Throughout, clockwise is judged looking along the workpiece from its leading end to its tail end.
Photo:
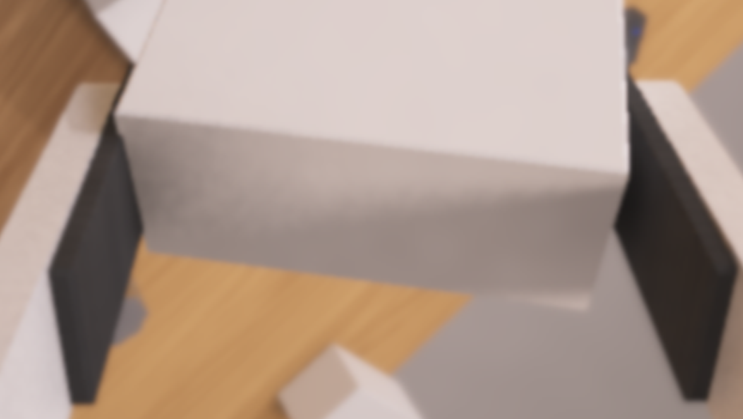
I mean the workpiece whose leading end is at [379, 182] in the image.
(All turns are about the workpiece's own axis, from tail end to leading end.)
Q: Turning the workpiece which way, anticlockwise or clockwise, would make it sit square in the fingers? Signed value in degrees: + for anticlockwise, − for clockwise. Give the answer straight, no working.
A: -10
